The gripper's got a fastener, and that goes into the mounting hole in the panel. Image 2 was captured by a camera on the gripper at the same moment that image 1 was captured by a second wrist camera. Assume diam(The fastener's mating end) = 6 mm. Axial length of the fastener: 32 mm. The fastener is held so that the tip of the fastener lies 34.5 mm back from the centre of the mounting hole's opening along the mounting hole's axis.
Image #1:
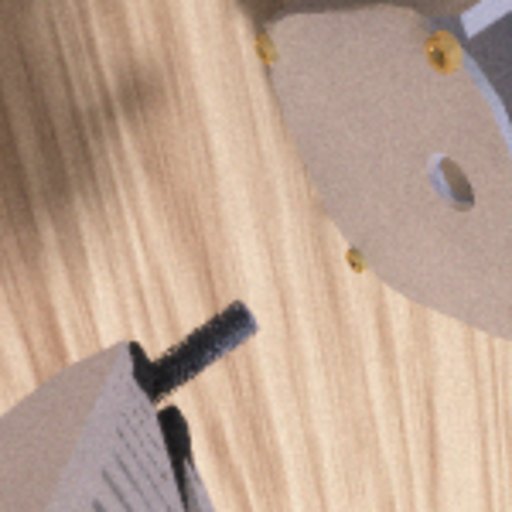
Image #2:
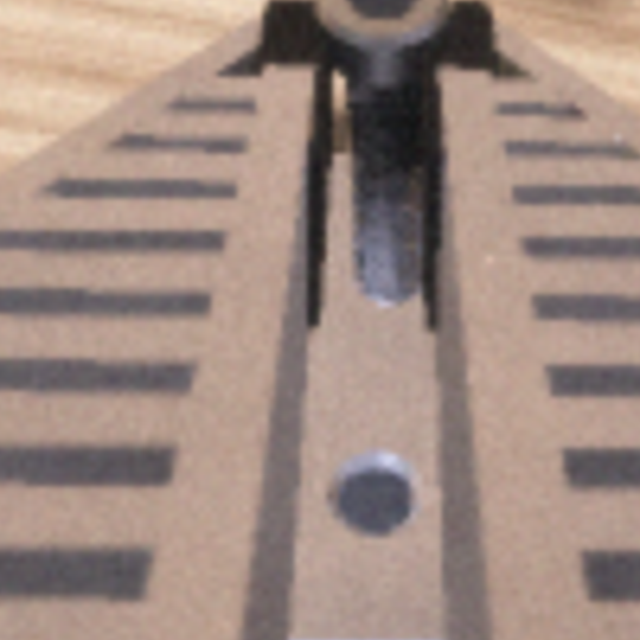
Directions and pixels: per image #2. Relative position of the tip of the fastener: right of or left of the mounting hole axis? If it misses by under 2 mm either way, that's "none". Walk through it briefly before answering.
Leading end at (390, 277), mounting hole at (376, 494)
Gap along the axis ≈ 34.5 mm
Pushed straight in, it lands at (384, 495)
Its miss has a component of 7.8 px right
Scale that way ≈ 10.25 px/mm
Offset = 7.8 / 10.25 = 0.8 mm
Answer: none
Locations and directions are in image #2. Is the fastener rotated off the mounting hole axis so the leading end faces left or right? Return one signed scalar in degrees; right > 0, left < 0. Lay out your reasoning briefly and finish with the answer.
Leading end at (390, 277)
30 mm back along its center line: (383, 13)
If it were straight, that would be at (398, 13)
The difference has a component of 14.9 px left
At about 14.24 px/mm, that's 14.9 / 14.24 = 1.0 mm
Its tail end leans asin(1.0 / 30) = 2° that way, so its leading end points right
Answer: 2
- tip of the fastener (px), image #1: (248, 314)
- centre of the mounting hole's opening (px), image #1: (450, 183)
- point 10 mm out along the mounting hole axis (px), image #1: (392, 222)
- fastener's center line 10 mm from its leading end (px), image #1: (190, 356)
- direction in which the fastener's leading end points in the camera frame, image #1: [0.81, -0.59, 0.01]
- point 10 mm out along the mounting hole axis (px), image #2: (377, 437)
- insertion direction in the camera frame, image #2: [-0.04, 0.71, 0.70]
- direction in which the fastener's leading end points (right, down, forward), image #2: [-0.01, 0.71, 0.71]
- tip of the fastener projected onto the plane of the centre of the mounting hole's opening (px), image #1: (449, 178)
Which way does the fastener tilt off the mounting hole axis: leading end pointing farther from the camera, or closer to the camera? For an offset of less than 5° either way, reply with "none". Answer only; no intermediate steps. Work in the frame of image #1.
none
